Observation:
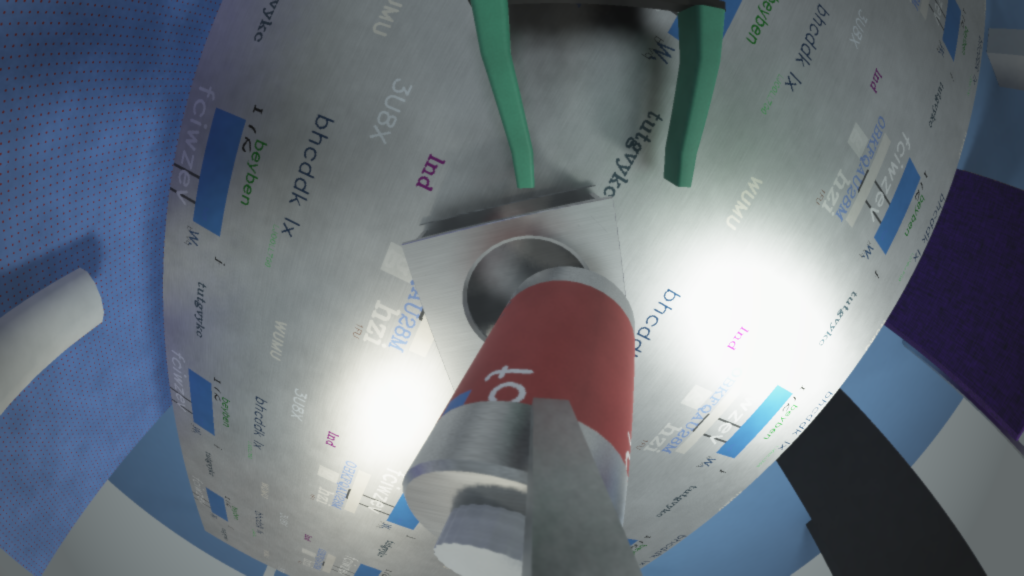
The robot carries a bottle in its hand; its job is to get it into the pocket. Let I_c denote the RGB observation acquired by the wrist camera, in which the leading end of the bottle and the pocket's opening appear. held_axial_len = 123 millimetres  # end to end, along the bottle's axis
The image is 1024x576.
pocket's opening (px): (529, 300)
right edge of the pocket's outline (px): (591, 288)
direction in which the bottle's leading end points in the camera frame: [0.28, -0.44, 0.85]
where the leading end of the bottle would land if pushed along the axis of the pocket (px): (567, 312)
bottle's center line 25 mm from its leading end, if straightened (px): (578, 352)

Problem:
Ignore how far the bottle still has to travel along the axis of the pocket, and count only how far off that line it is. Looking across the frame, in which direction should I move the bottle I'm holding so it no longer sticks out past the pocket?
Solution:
To the left.

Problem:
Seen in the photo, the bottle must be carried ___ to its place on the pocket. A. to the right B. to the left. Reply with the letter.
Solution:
B

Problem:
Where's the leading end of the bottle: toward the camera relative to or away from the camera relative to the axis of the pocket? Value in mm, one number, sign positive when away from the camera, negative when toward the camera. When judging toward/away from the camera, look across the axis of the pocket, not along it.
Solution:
11

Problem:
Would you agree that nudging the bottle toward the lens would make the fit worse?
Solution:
No

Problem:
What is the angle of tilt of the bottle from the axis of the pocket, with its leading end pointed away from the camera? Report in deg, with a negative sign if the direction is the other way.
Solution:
-1
